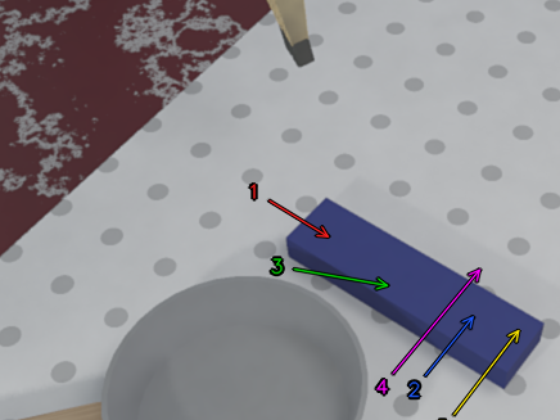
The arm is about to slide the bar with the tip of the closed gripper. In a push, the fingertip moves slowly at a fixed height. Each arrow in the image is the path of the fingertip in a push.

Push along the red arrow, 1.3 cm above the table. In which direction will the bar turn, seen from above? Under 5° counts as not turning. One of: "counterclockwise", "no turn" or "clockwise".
no turn
